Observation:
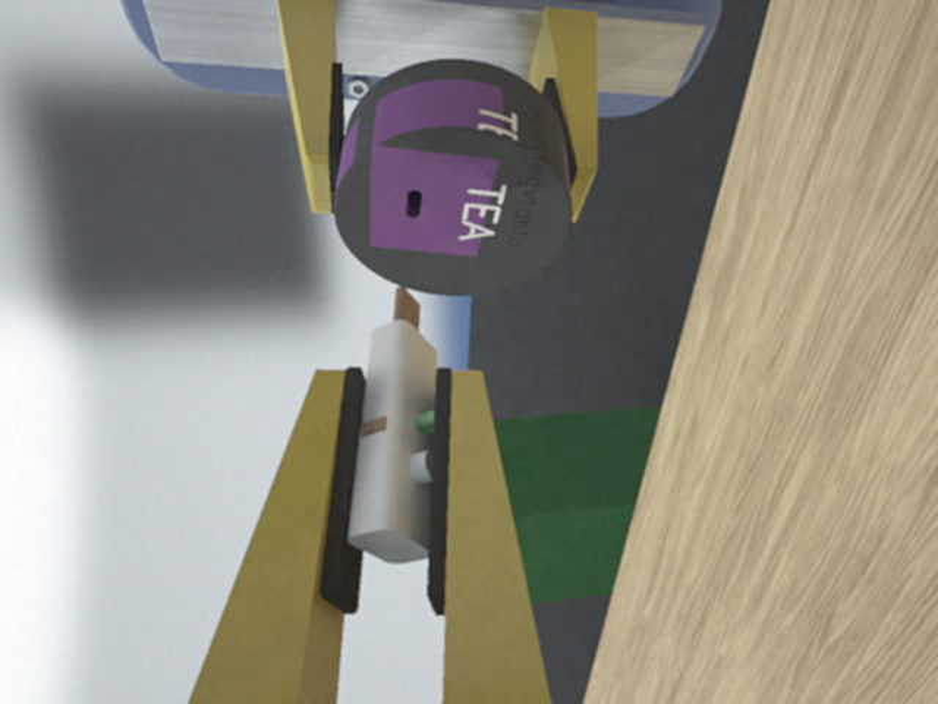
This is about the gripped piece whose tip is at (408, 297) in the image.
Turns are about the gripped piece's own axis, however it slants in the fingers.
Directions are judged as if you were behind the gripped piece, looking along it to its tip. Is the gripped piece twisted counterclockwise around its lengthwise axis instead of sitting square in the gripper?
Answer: Yes
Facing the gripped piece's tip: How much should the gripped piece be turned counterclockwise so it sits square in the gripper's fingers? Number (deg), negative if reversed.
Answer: +28.9
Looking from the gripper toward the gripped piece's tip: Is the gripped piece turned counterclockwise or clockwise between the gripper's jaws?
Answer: Counterclockwise
